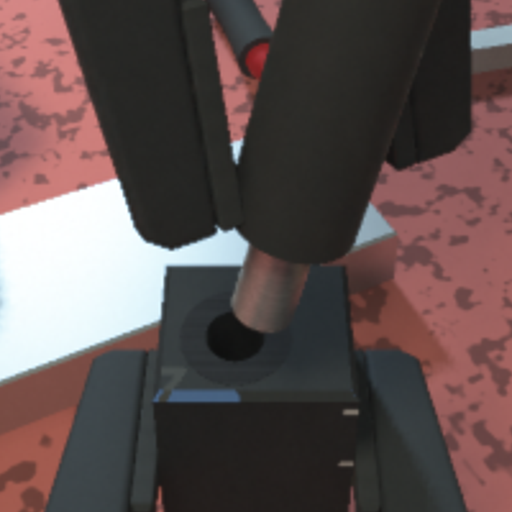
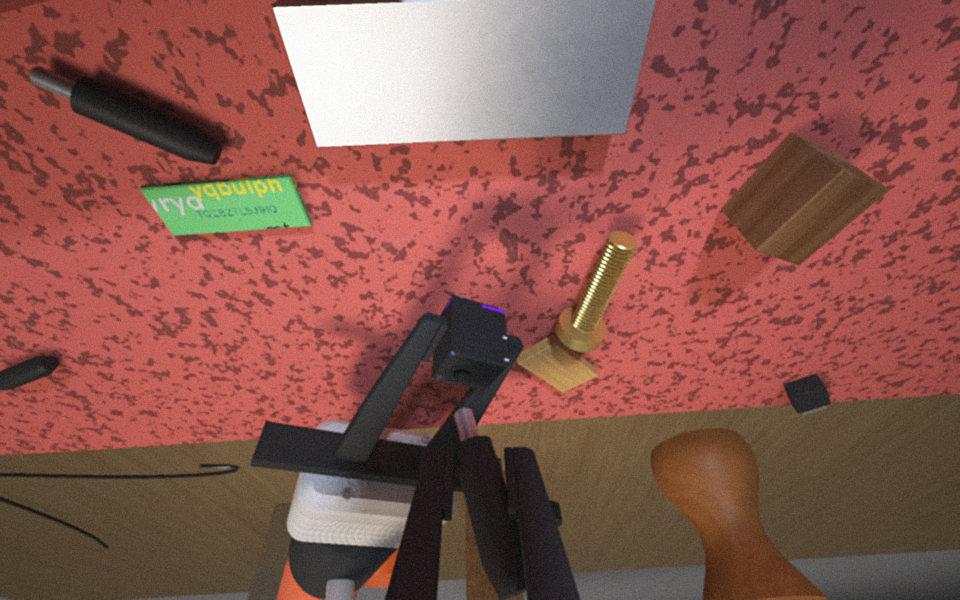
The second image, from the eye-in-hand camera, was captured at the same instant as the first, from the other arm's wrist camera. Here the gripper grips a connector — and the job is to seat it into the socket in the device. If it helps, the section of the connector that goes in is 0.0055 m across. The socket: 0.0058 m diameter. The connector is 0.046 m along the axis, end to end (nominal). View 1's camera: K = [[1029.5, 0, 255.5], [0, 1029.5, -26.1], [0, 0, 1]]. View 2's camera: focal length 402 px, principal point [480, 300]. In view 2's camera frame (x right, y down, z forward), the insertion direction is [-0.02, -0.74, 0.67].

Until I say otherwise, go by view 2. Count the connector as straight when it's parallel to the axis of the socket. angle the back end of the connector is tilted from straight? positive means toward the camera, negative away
+2°
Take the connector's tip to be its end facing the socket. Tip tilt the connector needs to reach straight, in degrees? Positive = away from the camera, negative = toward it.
-2°
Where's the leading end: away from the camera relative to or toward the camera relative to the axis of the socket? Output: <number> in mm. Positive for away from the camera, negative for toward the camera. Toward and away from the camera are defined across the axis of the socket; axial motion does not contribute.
6
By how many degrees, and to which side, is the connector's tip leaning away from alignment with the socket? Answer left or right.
15 degrees, left
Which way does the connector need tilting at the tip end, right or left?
Right
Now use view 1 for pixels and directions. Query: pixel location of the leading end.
[260, 315]
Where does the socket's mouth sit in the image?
[235, 336]
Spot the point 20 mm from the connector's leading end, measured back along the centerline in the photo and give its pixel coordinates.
[319, 128]
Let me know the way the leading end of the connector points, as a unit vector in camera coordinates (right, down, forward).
[-0.23, 0.88, 0.42]
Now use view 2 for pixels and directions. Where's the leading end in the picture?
[462, 411]
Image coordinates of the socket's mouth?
[461, 374]
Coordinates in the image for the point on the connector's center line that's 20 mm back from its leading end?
[481, 477]
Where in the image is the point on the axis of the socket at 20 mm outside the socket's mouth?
[461, 438]
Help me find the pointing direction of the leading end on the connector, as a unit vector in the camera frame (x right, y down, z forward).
[-0.28, -0.70, 0.66]
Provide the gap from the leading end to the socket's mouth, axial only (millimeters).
9
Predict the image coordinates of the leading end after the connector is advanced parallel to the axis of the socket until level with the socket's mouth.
[462, 383]
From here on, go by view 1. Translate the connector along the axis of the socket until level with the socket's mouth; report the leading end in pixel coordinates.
[260, 381]
